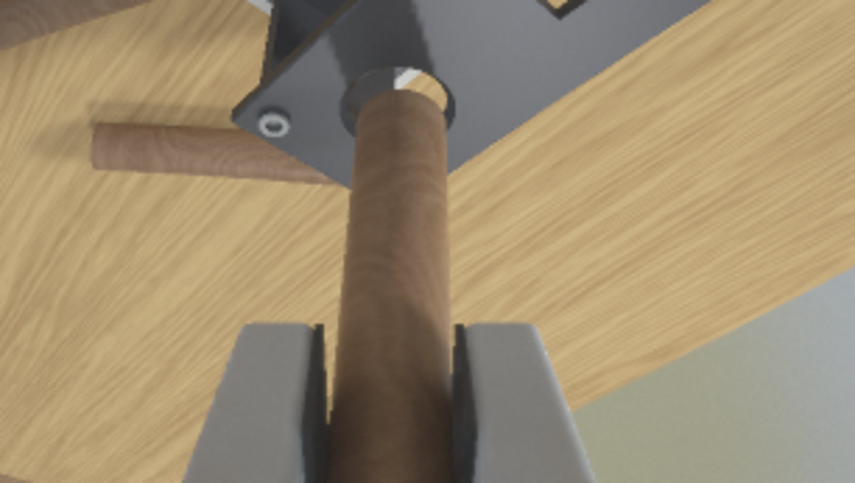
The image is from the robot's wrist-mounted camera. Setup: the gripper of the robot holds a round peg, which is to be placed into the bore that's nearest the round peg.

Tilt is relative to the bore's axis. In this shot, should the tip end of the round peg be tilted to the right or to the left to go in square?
It should be tilted to the left.
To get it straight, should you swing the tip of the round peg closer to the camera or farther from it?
closer
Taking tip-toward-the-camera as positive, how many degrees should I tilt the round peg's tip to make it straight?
7 degrees
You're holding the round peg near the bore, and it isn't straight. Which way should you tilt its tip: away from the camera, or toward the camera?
toward
